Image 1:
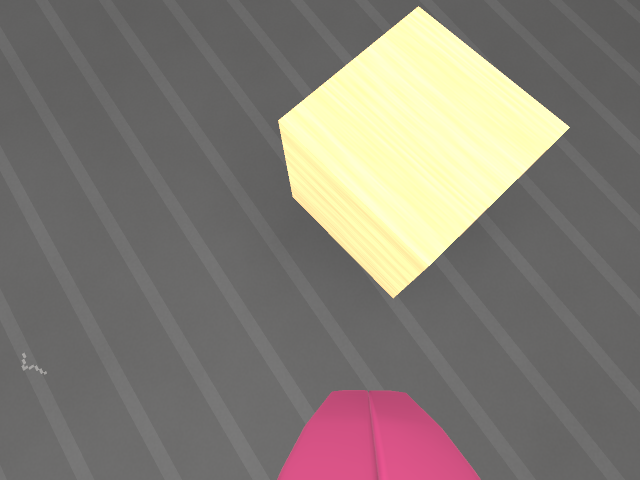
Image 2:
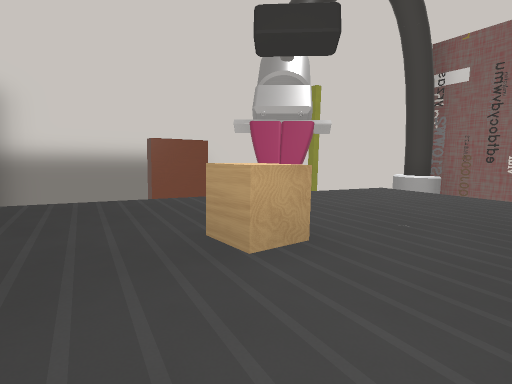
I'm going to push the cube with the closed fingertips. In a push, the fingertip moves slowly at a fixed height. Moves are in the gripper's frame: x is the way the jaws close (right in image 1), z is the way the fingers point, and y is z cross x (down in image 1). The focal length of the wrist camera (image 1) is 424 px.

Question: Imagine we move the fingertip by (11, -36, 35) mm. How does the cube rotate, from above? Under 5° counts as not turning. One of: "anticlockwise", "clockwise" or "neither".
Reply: anticlockwise

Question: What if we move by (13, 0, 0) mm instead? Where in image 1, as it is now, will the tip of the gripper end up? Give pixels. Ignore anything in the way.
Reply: (426, 396)
